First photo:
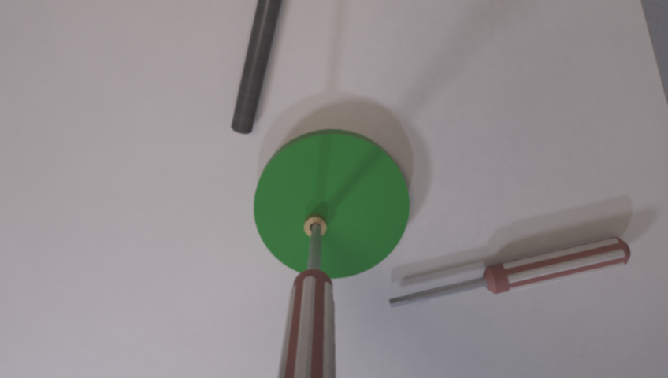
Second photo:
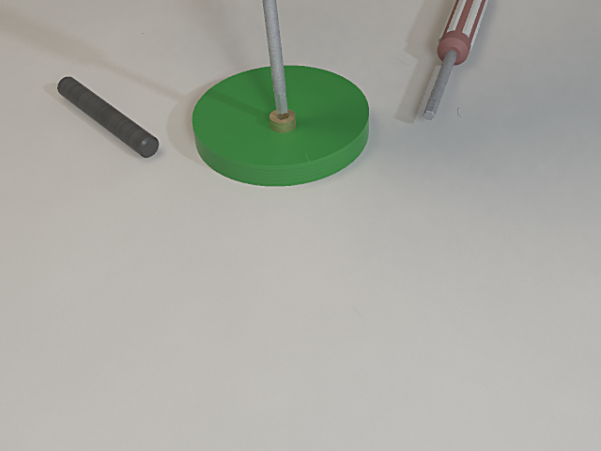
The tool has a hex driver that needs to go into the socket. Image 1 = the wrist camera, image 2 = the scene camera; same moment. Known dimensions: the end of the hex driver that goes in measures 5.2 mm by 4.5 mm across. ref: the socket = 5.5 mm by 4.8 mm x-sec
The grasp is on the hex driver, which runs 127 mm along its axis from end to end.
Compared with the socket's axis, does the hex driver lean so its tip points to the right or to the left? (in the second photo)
Right
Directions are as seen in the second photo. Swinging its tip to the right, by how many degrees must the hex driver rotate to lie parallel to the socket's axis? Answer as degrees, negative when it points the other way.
-2.2
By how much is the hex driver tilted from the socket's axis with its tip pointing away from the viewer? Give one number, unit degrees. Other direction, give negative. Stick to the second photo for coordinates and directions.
0.1
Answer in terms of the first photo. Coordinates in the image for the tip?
(316, 228)
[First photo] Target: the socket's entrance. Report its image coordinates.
(315, 227)
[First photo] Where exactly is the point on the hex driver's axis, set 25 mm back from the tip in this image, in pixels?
(315, 251)
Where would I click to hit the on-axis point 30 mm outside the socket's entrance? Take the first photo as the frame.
(315, 256)
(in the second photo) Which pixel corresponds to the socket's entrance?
(282, 115)
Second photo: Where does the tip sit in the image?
(282, 111)
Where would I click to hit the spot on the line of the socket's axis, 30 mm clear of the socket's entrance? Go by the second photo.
(277, 52)
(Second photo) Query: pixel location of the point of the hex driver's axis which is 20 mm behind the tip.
(277, 69)
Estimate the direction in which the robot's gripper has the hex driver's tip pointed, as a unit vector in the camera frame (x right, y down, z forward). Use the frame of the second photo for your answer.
[0.08, 0.74, 0.67]
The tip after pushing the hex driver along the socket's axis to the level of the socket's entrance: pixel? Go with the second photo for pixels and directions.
(282, 114)
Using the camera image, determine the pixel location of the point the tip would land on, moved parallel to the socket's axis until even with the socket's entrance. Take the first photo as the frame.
(316, 226)
